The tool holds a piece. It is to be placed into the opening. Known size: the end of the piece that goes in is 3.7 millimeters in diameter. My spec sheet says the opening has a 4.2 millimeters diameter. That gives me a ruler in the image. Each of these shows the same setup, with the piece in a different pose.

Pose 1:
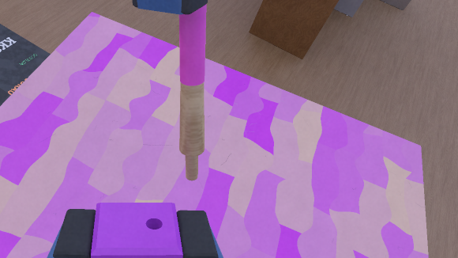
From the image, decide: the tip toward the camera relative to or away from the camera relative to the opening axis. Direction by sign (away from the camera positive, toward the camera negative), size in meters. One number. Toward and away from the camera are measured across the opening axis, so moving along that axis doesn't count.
0.0215
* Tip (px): (191, 176)

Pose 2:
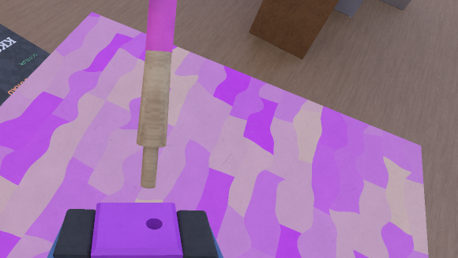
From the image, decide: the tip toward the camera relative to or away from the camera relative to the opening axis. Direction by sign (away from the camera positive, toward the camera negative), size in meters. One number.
0.0007
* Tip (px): (147, 186)

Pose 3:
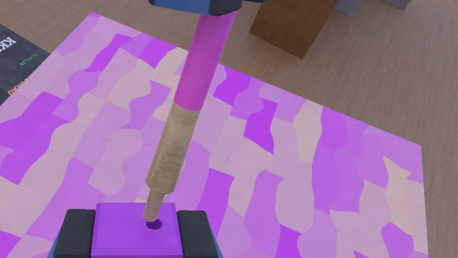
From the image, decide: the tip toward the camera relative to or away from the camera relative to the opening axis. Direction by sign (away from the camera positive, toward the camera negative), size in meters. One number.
-0.0010
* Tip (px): (149, 216)

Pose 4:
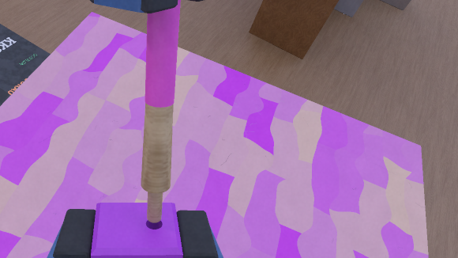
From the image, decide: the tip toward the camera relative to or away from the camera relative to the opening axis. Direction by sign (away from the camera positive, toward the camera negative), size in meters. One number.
0.0001
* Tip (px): (154, 218)
